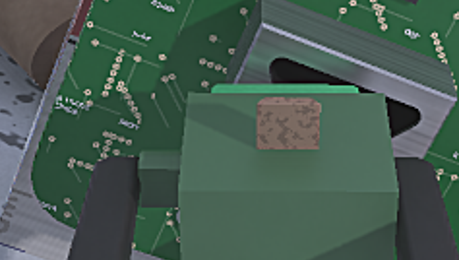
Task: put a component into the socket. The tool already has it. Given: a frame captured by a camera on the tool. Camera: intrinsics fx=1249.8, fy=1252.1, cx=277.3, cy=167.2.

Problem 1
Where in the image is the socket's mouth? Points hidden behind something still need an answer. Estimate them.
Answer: (341, 102)
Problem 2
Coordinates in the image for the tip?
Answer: (284, 95)
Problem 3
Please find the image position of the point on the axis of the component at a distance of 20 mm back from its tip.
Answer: (286, 180)
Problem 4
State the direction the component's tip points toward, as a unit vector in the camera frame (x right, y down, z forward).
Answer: [-0.01, -0.57, 0.82]
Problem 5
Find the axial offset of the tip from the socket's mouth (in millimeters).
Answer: 2.6
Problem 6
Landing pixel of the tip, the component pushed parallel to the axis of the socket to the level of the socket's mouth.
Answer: (284, 86)
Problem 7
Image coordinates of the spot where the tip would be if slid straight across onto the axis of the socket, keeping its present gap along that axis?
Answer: (342, 111)
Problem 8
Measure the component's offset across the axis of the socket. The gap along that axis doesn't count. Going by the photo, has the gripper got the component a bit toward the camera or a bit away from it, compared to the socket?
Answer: A bit toward the camera, 3.0 mm.
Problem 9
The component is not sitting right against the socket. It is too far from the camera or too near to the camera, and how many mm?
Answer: Too near to the camera, by 3.0 mm.
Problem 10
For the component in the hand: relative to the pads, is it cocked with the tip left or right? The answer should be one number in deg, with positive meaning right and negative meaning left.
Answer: 0
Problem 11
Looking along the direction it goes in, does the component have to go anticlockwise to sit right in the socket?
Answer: No
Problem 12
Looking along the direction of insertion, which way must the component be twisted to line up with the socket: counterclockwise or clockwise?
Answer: clockwise
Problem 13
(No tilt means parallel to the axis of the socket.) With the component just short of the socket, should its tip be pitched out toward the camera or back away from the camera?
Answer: Back away from the camera
